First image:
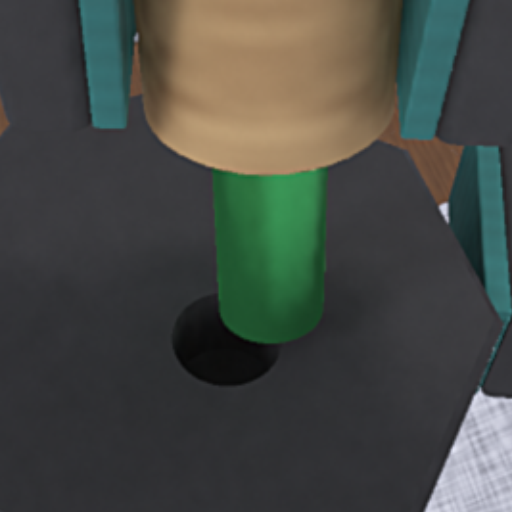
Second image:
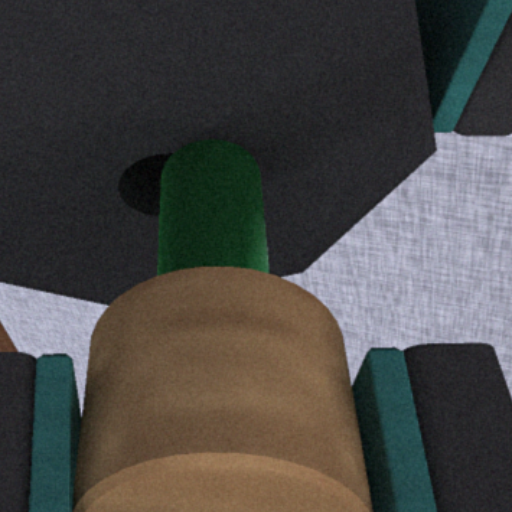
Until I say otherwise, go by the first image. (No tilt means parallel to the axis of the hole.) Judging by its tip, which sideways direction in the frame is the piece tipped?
Right
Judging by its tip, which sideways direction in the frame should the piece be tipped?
Left
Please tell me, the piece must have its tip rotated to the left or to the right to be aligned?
To the left.
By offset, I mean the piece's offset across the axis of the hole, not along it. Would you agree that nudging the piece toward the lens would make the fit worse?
No
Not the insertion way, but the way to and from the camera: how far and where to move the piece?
2.7 mm closer to the camera
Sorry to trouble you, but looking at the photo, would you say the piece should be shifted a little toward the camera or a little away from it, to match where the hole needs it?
toward
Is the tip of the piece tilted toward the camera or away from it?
toward
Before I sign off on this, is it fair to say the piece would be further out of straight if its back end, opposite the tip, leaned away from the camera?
Yes
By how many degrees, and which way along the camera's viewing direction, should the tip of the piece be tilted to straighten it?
12.8° away from the camera
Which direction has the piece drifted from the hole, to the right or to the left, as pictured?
It has drifted to the right.
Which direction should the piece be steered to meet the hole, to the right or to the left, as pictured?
It should be steered to the left.
